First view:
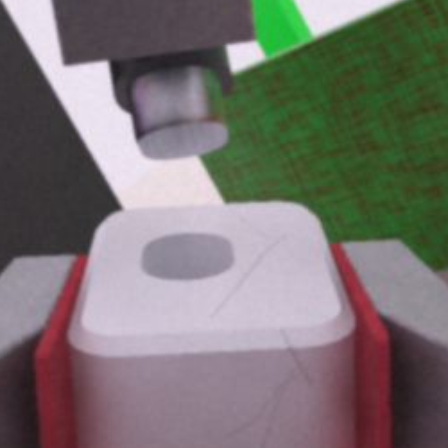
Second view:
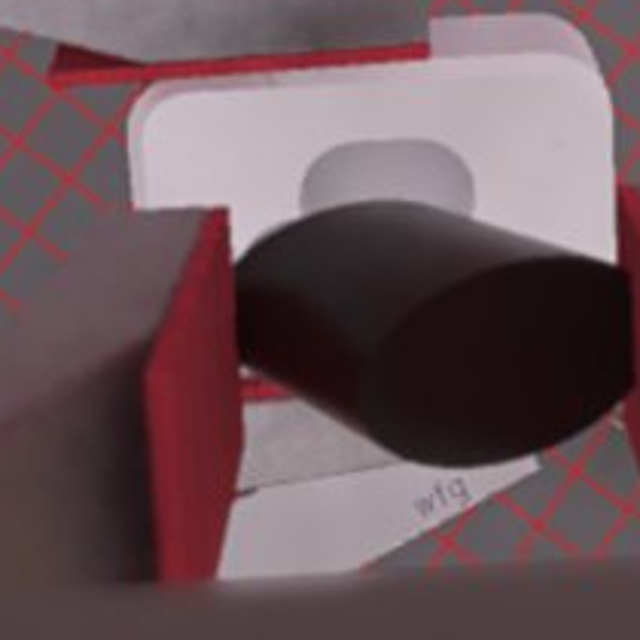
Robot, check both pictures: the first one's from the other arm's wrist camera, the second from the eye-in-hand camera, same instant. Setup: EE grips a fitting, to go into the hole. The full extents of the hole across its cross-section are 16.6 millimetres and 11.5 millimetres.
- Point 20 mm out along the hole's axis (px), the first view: (180, 98)
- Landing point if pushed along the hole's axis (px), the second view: (323, 204)
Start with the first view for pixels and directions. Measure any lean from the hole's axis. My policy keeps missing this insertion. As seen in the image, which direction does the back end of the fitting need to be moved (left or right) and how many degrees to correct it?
Right, 7 degrees
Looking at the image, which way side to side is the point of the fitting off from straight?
Right
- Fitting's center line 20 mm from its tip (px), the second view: (434, 324)
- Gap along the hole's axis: 16.1 mm
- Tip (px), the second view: (316, 273)
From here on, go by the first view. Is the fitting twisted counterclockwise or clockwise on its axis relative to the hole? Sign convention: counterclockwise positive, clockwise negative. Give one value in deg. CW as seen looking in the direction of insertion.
0
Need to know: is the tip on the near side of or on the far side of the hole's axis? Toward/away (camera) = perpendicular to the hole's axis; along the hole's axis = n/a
Near side
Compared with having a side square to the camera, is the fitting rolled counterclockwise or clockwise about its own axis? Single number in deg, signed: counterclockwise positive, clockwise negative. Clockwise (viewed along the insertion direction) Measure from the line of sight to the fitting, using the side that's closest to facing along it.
-1
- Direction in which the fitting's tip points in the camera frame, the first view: [0.19, 0.95, -0.26]
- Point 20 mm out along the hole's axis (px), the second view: (387, 285)
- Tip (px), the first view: (183, 142)
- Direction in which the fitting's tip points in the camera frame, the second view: [-0.51, -0.06, 0.86]
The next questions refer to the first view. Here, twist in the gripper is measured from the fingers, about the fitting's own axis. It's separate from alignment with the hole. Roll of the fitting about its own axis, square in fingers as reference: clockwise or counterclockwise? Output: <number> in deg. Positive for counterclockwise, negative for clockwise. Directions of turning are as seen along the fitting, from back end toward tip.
+2
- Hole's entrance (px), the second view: (387, 197)
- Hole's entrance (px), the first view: (187, 255)
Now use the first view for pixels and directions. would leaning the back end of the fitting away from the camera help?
no
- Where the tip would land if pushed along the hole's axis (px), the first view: (189, 273)
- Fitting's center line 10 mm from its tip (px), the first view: (169, 61)
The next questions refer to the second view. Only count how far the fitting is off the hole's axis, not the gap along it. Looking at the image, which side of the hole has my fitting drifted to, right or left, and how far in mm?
Left, 6.0 mm
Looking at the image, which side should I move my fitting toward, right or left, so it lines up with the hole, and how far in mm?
Right, 6.0 mm
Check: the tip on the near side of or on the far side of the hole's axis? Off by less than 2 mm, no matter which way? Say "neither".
neither
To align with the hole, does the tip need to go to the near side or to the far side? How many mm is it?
0.9 mm to the near side
